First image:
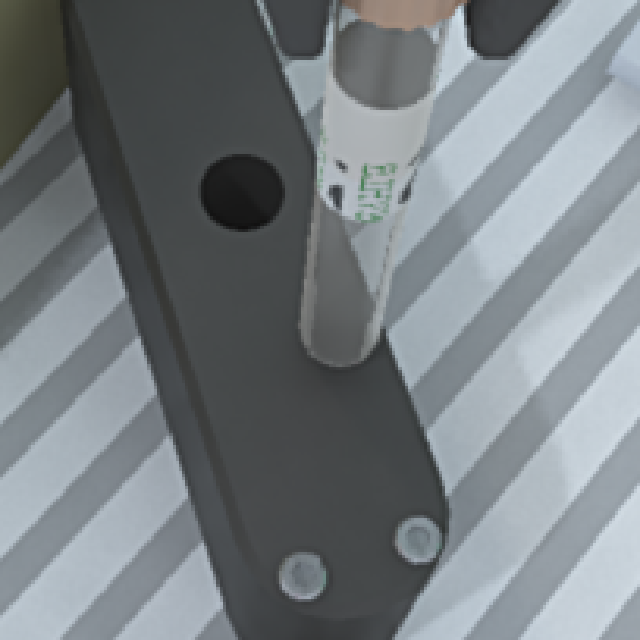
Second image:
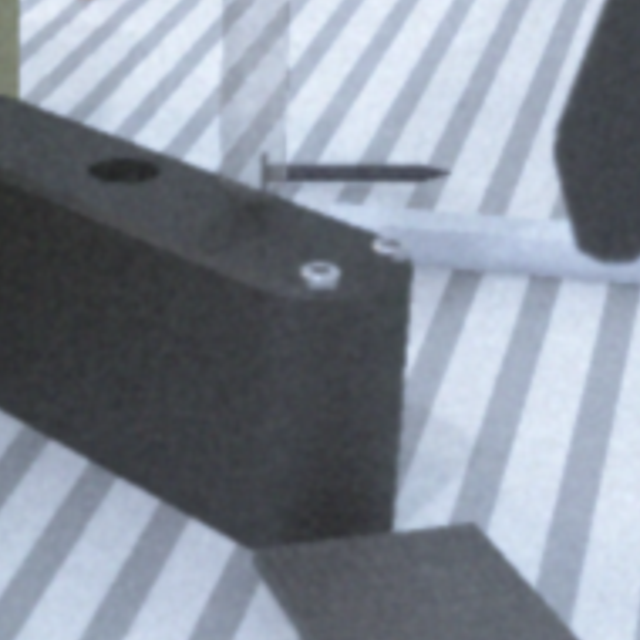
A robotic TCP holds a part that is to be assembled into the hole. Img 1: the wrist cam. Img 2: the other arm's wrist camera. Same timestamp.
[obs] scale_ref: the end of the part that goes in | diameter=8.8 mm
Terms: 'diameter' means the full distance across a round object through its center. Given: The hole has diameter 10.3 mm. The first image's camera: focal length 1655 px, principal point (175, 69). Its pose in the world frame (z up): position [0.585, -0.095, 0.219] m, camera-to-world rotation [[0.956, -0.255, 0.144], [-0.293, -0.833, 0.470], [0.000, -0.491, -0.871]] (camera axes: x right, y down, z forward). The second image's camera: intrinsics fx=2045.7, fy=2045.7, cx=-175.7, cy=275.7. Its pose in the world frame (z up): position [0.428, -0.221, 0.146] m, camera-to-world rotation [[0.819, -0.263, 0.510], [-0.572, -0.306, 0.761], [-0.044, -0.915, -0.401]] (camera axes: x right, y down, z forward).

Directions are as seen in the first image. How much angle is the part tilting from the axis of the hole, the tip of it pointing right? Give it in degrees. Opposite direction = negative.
1

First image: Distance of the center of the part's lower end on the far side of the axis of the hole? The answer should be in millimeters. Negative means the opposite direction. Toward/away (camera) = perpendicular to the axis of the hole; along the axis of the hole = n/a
-16.5

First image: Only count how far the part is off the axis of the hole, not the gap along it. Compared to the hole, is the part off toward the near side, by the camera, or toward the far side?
Toward the near side, 16.5 mm.

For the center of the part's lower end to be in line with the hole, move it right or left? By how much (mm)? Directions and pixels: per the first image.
Left, 13.5 mm

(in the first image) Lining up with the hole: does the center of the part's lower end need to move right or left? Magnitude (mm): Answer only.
Left, 13.5 mm
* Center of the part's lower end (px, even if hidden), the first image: (337, 339)
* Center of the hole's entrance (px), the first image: (242, 192)
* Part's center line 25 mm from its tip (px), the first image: (352, 253)
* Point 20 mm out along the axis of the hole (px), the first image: (248, 113)
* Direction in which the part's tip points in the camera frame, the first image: [0.03, 0.49, 0.87]
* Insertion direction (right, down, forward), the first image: [0.00, 0.49, 0.87]
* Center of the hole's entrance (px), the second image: (124, 170)
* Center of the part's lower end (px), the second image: (252, 202)
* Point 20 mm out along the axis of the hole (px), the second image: (126, 37)
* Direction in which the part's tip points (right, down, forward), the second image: [0.07, 0.91, 0.41]
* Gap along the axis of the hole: 0.2 mm
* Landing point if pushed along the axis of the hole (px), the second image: (252, 203)
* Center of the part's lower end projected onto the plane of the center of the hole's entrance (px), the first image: (337, 340)

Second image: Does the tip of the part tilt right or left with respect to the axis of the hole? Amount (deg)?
Right, 1°
